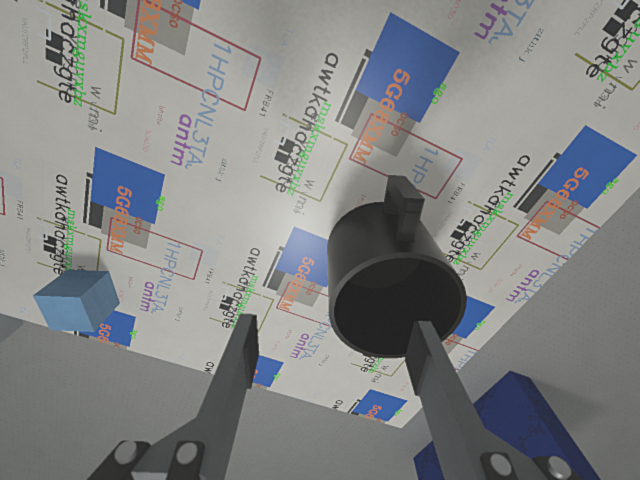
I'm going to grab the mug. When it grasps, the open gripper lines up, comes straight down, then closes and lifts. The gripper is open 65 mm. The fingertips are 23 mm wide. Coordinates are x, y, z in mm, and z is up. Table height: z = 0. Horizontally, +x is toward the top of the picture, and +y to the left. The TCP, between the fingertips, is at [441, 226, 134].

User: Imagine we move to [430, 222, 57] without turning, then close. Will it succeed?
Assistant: Yes
